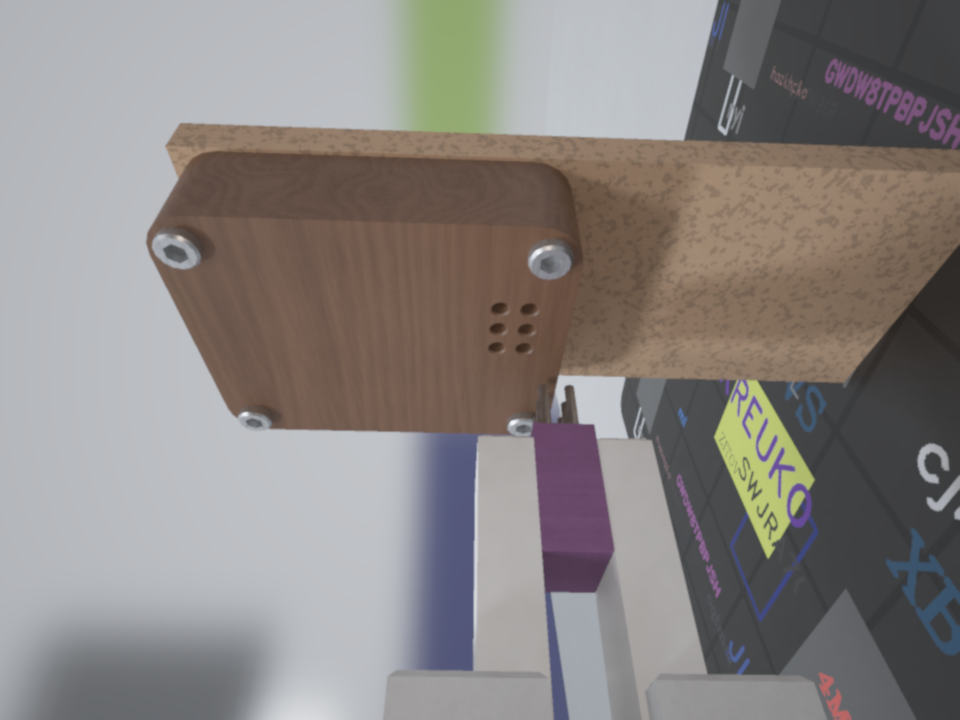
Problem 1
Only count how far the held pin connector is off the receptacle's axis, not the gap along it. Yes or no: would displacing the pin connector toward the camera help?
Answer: Yes
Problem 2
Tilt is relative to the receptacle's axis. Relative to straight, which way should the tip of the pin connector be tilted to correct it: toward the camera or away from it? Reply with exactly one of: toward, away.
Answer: toward
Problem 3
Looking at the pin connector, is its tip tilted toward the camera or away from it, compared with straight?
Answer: away
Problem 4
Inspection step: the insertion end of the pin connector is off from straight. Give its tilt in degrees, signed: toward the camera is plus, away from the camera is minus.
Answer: -3°
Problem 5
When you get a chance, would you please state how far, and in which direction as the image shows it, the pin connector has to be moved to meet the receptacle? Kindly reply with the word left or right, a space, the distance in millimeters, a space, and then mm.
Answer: left 6.5 mm
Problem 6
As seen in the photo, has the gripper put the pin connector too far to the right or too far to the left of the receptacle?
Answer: It has put it too far to the right.
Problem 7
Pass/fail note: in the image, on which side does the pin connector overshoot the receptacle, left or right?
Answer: Right
